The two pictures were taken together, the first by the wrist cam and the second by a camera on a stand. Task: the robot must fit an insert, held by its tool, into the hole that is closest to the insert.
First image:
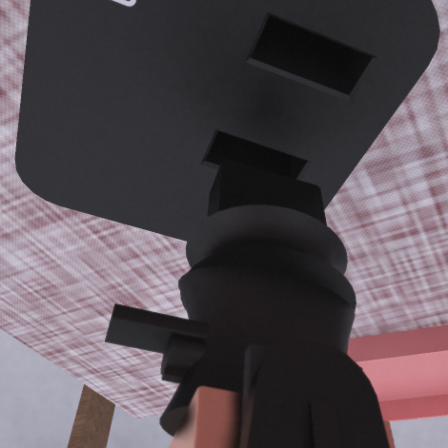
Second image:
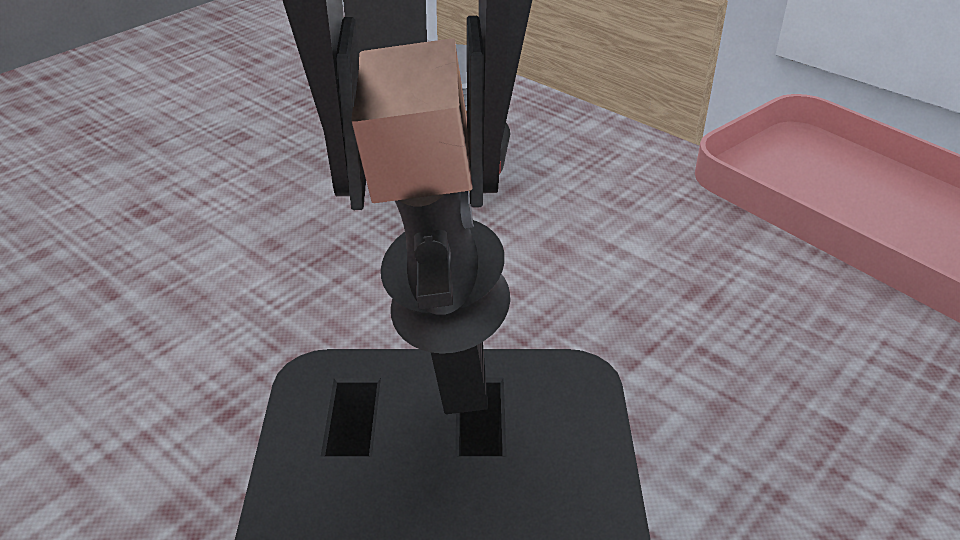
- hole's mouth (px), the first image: [256, 163]
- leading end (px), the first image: [264, 188]
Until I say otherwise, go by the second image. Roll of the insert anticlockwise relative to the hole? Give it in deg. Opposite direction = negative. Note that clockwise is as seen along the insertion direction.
3
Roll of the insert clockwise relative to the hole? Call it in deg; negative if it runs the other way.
-3
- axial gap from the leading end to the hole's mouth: 11.7 mm
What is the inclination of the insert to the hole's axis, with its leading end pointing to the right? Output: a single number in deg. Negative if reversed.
8
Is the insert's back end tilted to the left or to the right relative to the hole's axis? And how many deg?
left, 8 degrees
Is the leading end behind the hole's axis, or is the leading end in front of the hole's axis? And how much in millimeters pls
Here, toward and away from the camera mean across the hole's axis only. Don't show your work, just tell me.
behind, 0.9 mm
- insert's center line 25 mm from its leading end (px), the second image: [448, 291]
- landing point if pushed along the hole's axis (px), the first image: [265, 153]
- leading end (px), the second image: [464, 376]
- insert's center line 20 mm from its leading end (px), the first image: [267, 250]
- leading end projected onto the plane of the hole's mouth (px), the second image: [465, 412]
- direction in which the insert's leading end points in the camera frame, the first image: [-0.01, -0.64, 0.77]
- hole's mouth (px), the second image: [480, 415]
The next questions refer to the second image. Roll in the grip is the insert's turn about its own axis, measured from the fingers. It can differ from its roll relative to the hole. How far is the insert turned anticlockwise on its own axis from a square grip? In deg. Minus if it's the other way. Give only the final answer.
0
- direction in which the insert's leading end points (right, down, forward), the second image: [0.13, 0.77, 0.62]
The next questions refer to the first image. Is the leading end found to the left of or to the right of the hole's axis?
right
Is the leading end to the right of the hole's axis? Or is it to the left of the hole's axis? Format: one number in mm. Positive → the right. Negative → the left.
2.1
